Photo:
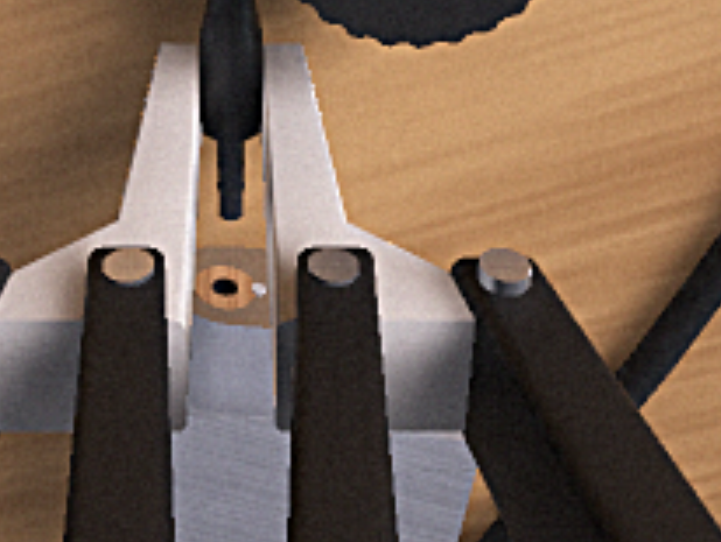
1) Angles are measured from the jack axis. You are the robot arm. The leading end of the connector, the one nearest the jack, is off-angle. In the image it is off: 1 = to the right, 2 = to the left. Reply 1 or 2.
1

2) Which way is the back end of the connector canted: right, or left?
It's canted left.

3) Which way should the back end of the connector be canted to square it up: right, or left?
It should be canted right.
